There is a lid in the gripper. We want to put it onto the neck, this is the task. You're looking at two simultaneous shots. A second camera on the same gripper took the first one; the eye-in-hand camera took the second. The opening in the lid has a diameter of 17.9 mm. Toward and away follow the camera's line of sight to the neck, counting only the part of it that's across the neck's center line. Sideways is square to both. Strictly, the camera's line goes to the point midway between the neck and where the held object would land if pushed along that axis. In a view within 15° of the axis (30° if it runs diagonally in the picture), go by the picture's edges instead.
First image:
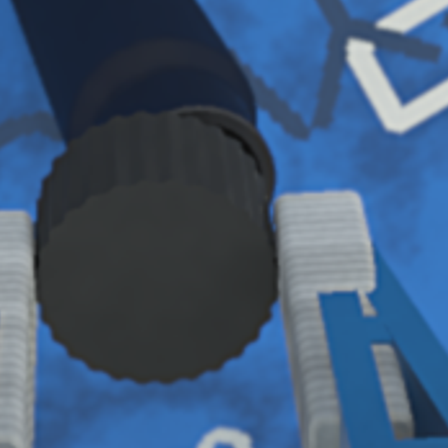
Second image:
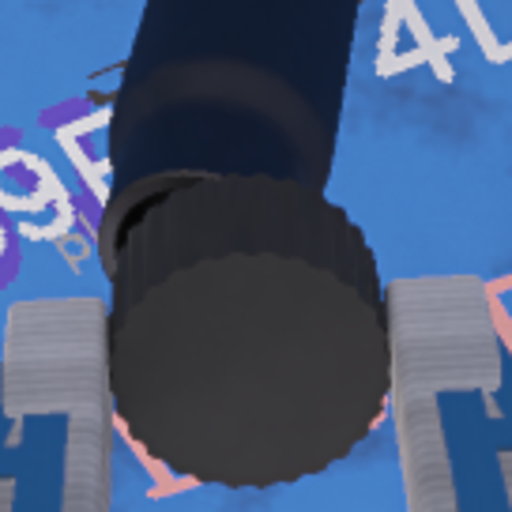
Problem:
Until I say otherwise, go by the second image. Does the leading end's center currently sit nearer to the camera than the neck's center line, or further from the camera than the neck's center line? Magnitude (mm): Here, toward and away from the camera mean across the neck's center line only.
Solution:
1.0 mm nearer
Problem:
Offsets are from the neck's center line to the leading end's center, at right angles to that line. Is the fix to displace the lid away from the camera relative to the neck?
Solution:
Yes
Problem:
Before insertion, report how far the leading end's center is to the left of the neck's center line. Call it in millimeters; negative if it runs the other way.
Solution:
-4.9
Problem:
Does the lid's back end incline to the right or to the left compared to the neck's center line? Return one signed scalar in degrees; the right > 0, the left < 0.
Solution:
8
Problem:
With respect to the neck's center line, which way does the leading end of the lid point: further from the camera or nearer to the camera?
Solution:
Further
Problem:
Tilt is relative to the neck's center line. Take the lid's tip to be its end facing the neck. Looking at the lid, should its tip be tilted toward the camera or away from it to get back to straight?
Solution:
toward
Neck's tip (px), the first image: (192, 187)
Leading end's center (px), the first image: (152, 213)
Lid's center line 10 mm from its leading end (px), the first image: (155, 269)
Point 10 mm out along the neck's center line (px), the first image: (214, 230)
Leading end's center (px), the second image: (245, 291)
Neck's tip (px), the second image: (194, 254)
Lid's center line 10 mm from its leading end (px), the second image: (249, 356)
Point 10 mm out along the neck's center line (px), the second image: (177, 326)
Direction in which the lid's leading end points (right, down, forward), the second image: [0.00, -0.52, 0.86]
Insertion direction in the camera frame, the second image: [0.15, -0.61, 0.78]
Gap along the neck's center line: 4.7 mm
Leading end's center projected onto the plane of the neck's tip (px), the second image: (251, 257)
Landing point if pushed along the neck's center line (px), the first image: (143, 193)
